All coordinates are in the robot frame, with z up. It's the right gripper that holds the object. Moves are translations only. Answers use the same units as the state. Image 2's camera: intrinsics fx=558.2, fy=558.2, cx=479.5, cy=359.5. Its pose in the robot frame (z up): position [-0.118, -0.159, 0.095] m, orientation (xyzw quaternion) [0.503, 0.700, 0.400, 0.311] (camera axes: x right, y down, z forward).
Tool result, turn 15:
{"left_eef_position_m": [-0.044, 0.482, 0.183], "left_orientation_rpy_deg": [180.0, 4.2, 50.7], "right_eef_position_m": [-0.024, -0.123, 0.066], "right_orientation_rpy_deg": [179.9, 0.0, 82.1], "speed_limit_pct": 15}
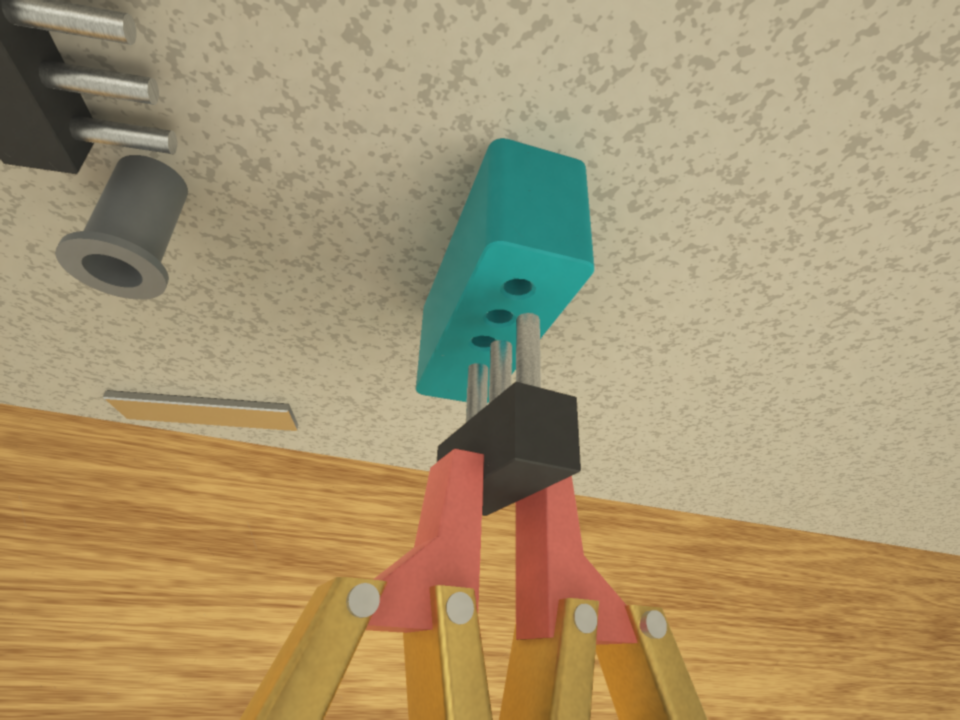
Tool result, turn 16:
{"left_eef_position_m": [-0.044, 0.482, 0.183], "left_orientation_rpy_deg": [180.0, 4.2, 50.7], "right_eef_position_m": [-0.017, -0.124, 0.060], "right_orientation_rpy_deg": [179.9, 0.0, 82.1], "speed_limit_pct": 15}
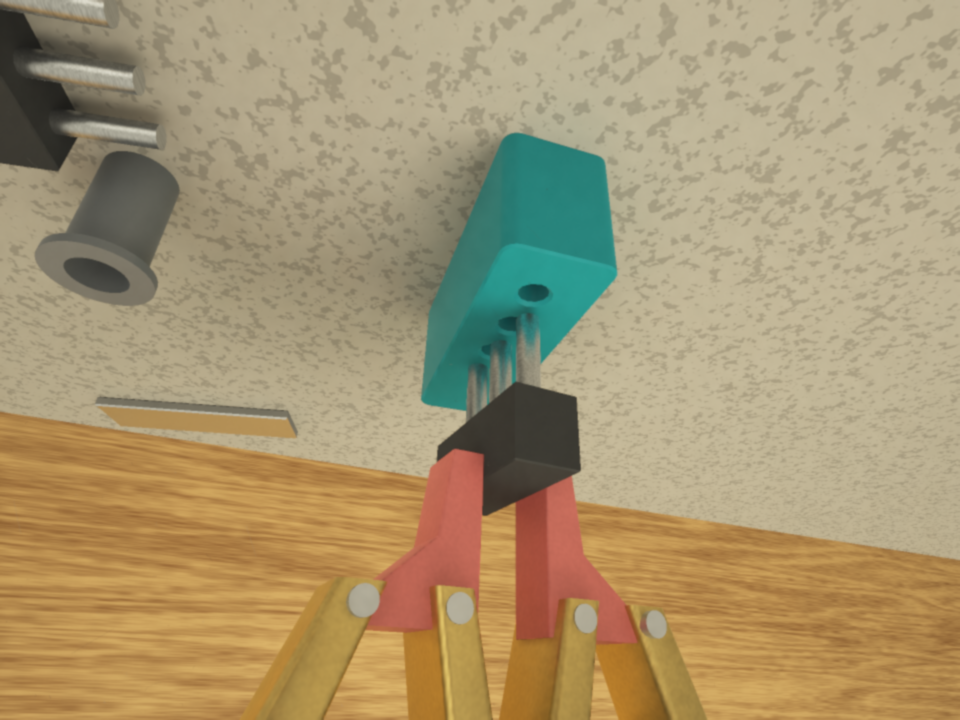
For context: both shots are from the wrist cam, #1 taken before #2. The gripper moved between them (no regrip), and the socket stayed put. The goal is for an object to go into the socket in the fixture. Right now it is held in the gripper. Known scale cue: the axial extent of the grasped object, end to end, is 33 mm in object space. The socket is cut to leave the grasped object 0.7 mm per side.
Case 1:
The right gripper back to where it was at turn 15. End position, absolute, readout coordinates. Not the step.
[-0.024, -0.123, 0.066]
